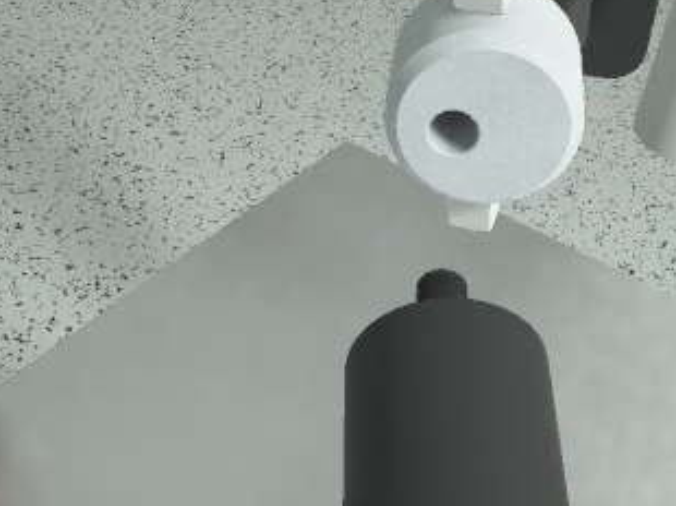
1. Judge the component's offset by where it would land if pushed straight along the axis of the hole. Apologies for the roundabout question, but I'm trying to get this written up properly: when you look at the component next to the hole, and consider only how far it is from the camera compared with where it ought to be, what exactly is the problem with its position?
It's too far from the camera
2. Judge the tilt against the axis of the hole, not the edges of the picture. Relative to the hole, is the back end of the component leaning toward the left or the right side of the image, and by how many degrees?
Toward the right side, 6 degrees
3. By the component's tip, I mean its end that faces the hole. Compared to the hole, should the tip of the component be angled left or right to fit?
Right.
